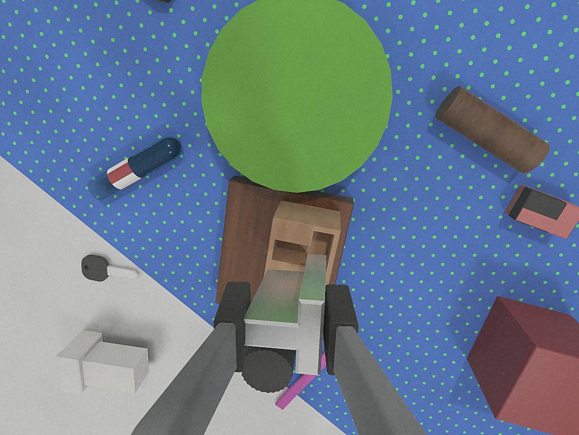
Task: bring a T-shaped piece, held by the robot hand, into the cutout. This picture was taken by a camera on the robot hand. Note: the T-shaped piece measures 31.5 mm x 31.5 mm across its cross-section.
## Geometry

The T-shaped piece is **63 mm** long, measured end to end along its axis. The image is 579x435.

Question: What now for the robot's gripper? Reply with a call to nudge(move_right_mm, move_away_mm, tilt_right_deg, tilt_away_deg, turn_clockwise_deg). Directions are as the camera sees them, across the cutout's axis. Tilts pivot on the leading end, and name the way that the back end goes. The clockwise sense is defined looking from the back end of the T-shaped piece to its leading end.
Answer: nudge(-0.2, -5.8, 1, 8, 8)
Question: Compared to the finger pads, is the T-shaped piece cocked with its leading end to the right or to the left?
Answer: right
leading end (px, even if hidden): (296, 280)
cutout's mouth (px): (300, 255)
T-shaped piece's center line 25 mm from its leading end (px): (291, 298)
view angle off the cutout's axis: 25°
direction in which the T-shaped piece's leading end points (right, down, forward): [0.10, -0.19, 0.98]
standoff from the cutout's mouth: 20.6 mm
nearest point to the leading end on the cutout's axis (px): (297, 270)
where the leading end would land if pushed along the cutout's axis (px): (299, 263)
